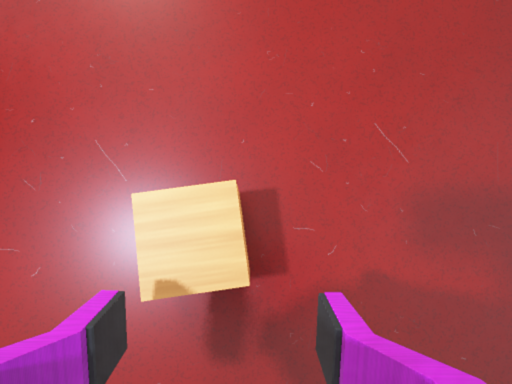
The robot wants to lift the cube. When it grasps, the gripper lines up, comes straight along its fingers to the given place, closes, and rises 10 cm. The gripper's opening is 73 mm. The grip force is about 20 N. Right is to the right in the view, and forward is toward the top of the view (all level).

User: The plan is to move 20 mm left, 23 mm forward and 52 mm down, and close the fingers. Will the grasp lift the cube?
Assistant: Yes.
